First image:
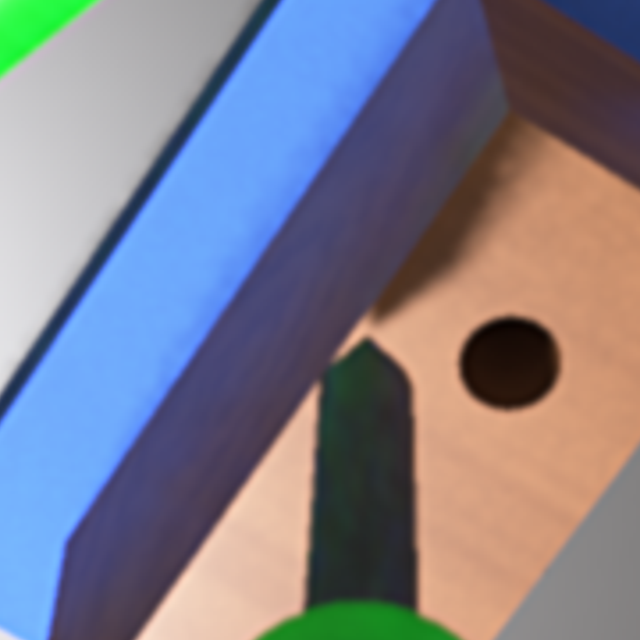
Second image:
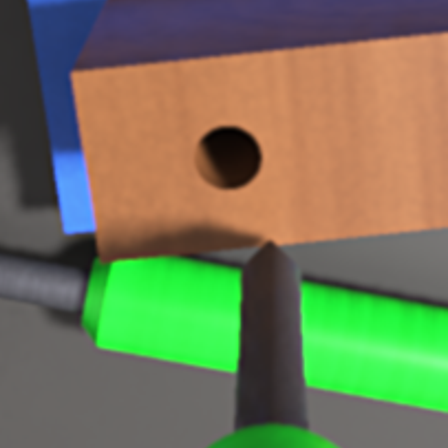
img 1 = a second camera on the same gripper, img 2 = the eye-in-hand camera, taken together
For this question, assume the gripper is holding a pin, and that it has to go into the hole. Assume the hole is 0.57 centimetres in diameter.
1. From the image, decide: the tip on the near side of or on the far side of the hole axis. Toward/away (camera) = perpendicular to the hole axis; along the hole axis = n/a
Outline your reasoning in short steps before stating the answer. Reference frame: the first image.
The first image: tip at (367, 342), hole at (510, 363)
The second image: tip at (270, 243), hole at (228, 158)
Let g be the gap along the axis, d the offset away from the first image's camera, and s the offset to the right in the first image
s ≈ -7.4 mm
In the first image it looks -2.6 mm out along the axis: 0.41 g + 0.91 d + 0.06 s = -2.6
In the second image it looks 6.9 mm out along the axis: 0.29 g - 0.75 d - 0.59 s = 6.9
Solving: g = 1.2 mm, d = -2.9 mm
So: near side
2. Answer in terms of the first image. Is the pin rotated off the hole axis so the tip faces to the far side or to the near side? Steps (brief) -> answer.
Tip at (367, 342)
20 mm back along its center line: (363, 504)
If it were straight, that would be at (379, 517)
The difference has a component of 14.4 px to the near side
At about 19.85 px/mm, that's 14.4 / 19.85 = 0.7 mm
Its tail end leans asin(0.7 / 20) = 2° that way, so its tip points to the far side
So: far side
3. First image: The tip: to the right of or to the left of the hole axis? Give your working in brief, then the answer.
Tip at (367, 342), hole at (510, 363)
Gap along the axis ≈ 1.2 mm
Pushed straight in, it lands at (366, 333)
Its miss has a component of 138.0 px left
Scale that way ≈ 18.65 px/mm
Offset = 138.0 / 18.65 = 7.4 mm
So: left
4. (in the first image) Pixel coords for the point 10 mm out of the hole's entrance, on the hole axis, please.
(526, 444)
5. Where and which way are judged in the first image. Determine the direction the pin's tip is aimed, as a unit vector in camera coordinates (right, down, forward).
[0.00, -0.28, 0.96]
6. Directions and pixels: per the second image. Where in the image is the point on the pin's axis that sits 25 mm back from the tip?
(271, 385)
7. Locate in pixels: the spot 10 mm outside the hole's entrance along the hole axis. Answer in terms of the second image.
(225, 196)
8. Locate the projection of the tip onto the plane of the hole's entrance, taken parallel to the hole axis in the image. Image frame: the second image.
(270, 238)
